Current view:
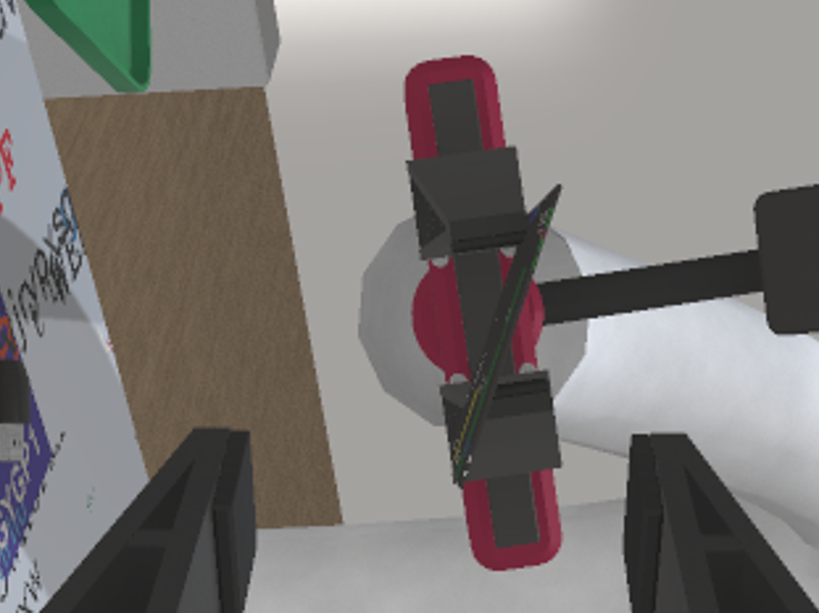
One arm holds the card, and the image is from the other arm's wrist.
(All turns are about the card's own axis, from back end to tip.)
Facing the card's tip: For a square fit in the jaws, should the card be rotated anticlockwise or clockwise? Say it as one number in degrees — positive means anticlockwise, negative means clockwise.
26
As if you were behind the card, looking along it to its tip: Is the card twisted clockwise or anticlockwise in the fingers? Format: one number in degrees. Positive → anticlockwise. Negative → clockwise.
26
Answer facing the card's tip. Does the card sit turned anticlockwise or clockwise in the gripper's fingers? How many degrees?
Clockwise, 26°
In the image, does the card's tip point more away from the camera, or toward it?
Toward
